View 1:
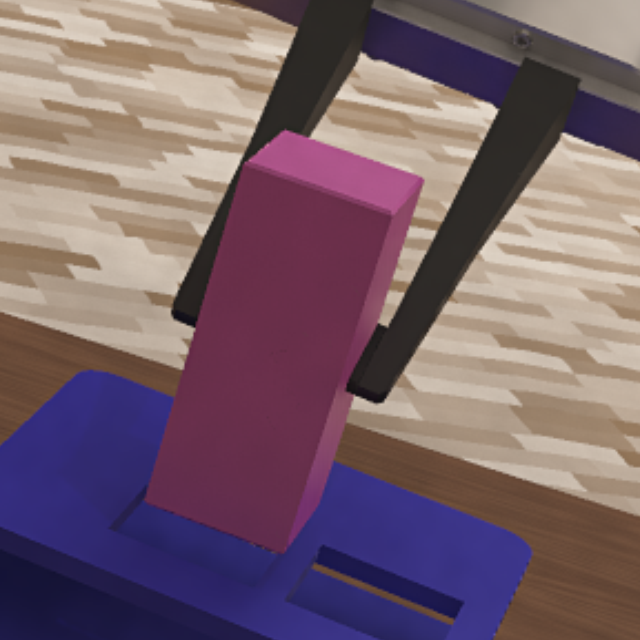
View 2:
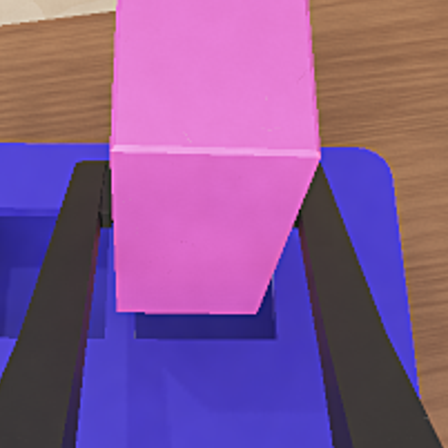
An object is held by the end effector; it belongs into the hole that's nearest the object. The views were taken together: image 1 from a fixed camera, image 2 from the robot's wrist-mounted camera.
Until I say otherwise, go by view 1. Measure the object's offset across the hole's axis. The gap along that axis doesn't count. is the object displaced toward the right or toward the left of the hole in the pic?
toward the right
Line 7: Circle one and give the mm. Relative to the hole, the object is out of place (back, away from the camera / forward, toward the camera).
Forward, toward the camera, 3.0 mm
